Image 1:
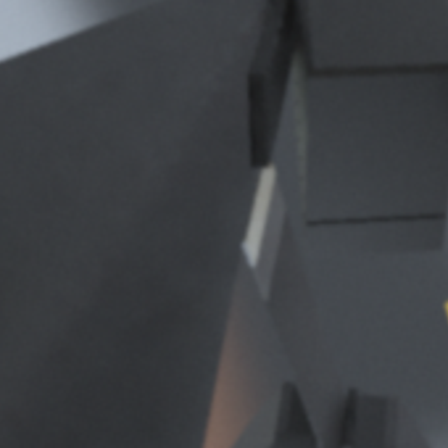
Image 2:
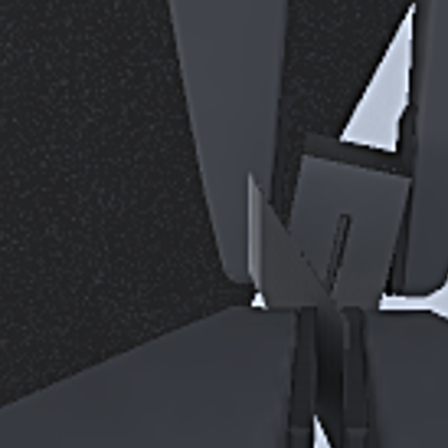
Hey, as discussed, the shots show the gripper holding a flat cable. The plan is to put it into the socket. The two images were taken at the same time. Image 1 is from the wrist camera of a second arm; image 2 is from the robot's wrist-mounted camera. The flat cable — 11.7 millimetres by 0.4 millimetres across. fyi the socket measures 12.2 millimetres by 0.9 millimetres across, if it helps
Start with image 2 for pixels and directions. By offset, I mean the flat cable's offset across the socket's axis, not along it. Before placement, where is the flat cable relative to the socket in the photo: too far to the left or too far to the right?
It's too far to the left.
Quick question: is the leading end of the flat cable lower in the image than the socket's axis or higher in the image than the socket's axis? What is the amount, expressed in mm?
Higher, 5.5 mm
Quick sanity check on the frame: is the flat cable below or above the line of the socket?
Above
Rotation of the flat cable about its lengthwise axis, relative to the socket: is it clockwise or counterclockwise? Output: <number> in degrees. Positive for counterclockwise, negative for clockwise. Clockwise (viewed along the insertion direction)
12
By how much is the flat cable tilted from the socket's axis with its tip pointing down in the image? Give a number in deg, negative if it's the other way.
-2
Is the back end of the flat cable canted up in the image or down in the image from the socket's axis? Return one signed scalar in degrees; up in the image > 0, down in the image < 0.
-2
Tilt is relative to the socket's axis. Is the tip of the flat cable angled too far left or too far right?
Too far left
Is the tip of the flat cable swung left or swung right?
It's swung left.
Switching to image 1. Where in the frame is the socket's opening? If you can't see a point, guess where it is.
x=360, y=156
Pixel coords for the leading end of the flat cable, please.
x=255, y=194
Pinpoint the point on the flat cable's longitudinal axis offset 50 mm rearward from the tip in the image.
x=334, y=424
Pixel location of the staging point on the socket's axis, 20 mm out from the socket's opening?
x=353, y=269
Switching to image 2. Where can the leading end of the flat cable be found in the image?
x=249, y=222
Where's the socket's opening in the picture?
x=334, y=265
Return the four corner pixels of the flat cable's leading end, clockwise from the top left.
x=247, y=174, x=251, y=174, x=252, y=269, x=248, y=269
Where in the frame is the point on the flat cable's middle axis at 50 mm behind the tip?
x=324, y=361
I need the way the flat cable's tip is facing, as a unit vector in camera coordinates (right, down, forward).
[-0.15, -0.33, 0.93]
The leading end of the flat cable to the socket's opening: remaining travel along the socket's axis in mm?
1.3 mm
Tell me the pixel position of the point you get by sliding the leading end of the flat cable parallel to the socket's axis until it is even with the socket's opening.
x=250, y=220
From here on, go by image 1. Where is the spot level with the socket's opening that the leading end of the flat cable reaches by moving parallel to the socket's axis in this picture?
x=254, y=185
